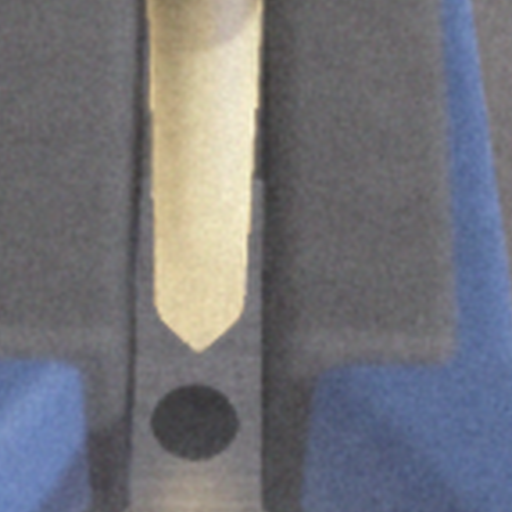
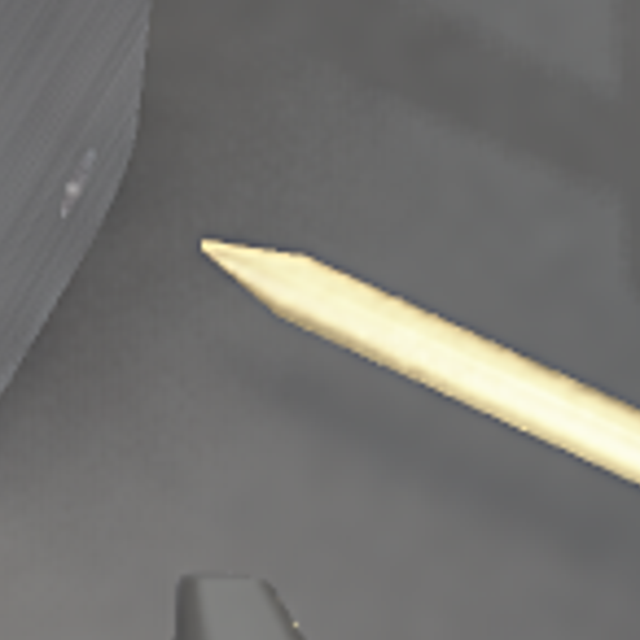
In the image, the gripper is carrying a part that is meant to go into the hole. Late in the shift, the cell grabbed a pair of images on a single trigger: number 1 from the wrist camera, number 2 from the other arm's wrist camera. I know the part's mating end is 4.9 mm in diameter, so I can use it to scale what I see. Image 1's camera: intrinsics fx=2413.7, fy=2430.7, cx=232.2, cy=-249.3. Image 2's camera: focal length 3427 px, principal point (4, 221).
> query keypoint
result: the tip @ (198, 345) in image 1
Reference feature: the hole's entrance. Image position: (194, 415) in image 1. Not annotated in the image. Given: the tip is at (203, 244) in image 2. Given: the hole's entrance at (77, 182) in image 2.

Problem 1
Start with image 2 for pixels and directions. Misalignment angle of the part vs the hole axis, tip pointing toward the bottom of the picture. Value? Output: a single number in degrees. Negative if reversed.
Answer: 0
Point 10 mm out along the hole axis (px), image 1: (195, 353)
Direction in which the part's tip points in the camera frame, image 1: [-0.02, 0.57, 0.82]
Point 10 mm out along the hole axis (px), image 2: (197, 237)
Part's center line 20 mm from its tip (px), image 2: (448, 358)
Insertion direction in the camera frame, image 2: [-0.88, -0.42, 0.21]
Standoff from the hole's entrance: 10.6 mm
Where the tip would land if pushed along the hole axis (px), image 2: (76, 185)
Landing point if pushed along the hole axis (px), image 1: (197, 411)
